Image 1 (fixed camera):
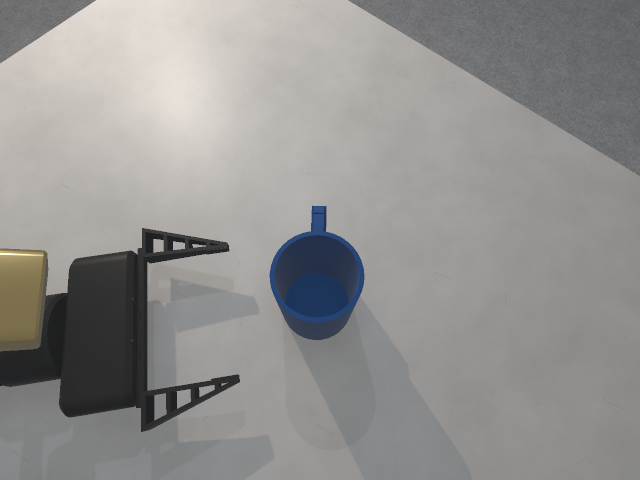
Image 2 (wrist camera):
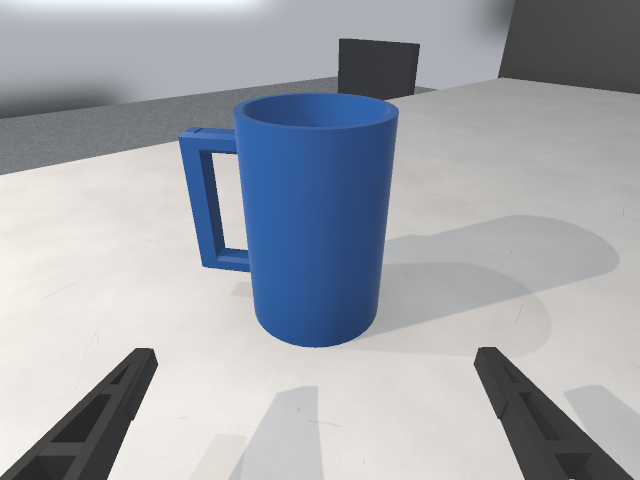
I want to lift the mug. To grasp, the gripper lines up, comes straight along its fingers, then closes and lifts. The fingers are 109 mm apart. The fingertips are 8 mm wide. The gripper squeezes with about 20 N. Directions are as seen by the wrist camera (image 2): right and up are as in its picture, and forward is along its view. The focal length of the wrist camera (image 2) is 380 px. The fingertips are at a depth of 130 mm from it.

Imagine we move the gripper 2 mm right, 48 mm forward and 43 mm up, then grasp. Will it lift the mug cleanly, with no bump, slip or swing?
Yes.

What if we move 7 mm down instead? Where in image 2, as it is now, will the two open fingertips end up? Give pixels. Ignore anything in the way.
(156, 377) and (475, 376)
